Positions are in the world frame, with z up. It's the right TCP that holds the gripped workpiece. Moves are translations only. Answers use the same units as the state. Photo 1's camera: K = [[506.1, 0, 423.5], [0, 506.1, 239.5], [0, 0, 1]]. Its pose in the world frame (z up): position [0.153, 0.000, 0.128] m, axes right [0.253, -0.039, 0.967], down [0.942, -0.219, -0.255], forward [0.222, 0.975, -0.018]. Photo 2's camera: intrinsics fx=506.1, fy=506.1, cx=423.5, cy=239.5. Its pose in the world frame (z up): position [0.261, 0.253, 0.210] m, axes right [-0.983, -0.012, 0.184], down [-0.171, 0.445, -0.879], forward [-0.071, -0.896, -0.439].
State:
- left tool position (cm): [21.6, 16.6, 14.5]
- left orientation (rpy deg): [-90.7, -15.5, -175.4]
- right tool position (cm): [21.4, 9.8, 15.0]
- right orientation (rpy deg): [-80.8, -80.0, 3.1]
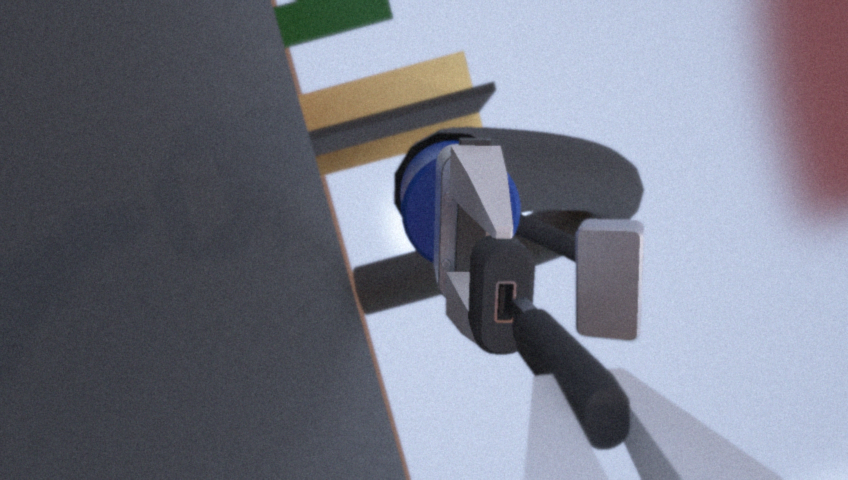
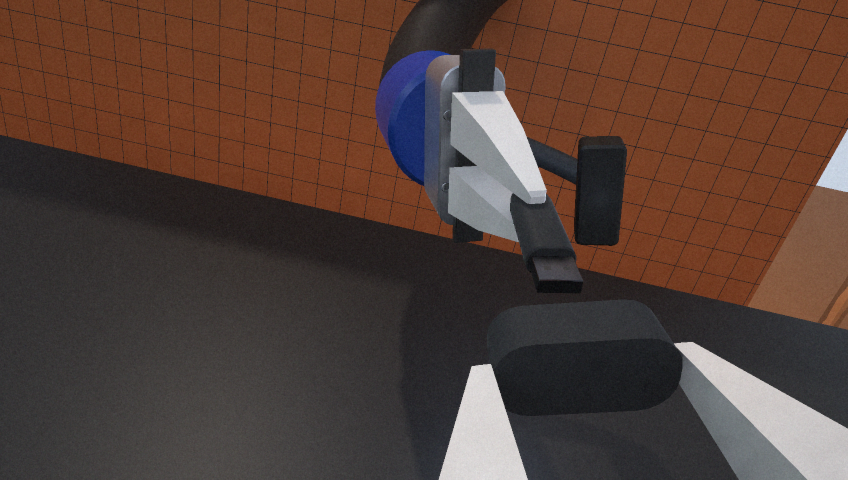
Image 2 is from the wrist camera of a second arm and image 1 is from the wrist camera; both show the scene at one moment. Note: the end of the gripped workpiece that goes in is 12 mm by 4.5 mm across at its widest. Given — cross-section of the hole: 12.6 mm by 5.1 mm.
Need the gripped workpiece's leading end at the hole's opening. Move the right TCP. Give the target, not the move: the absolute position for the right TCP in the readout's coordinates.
[21.6, 11.7, 14.9]
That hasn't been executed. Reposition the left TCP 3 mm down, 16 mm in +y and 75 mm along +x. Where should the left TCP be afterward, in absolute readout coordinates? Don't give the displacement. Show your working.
Now at [21.6, 16.6, 14.5]
Move by [7.5, 1.6, -0.3]
x: 21.6 + 7.5 = 29.1
y: 16.6 + 1.6 = 18.2
z: 14.5 - 0.3 = 14.2
Answer: [29.1, 18.2, 14.2]
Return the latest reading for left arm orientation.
[-90.7, -15.5, -175.4]
